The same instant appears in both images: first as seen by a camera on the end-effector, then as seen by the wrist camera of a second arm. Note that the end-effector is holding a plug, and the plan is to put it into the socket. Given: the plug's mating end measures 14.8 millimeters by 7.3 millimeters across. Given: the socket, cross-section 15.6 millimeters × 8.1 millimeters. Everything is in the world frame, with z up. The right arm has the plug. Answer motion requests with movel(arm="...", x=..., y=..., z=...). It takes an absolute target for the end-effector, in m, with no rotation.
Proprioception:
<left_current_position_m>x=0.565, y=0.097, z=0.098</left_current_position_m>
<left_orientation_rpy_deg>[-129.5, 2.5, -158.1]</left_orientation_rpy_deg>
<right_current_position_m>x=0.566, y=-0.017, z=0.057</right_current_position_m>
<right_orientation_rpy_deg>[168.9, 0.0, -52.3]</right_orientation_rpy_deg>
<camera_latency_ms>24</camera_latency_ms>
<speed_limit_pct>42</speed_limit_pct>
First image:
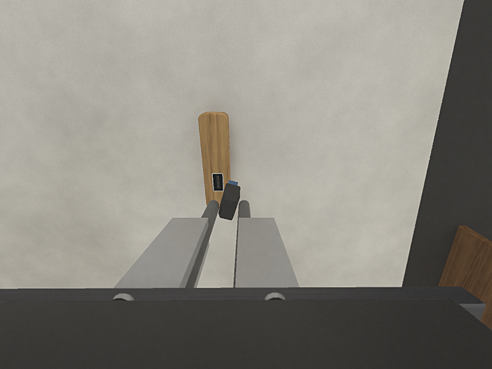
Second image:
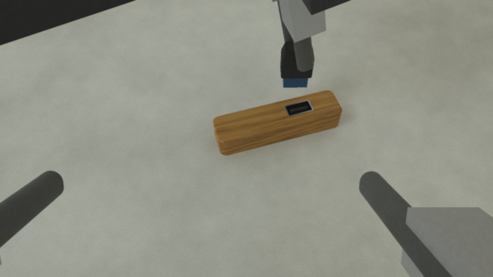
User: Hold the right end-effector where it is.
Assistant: movel(arm="right", x=0.566, y=-0.017, z=0.057)
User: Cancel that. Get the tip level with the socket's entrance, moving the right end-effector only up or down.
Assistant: movel(arm="right", x=0.566, y=-0.017, z=0.047)
